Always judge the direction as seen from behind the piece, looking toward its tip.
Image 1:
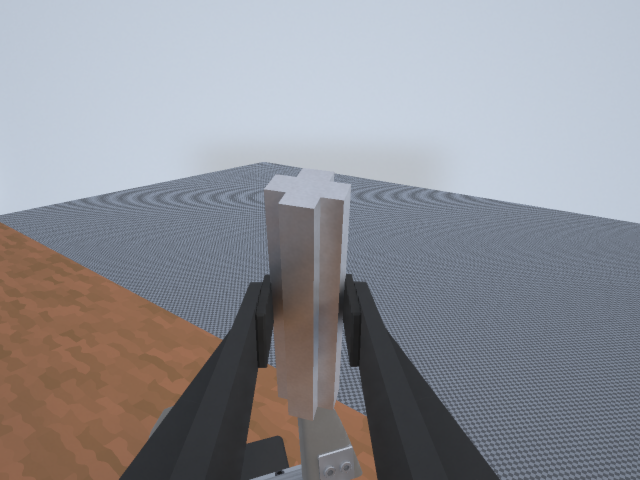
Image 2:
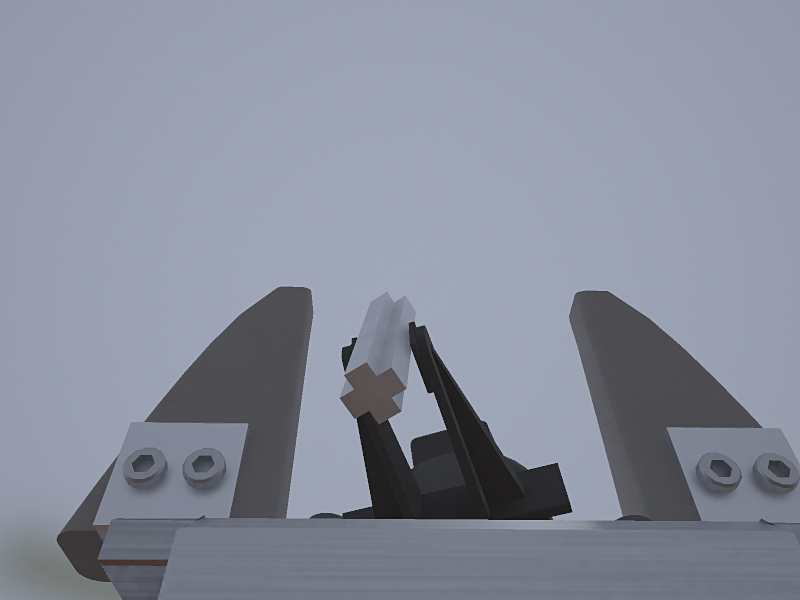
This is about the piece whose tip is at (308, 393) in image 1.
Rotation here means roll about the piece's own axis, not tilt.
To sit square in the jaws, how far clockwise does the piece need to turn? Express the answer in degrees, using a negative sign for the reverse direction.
-16
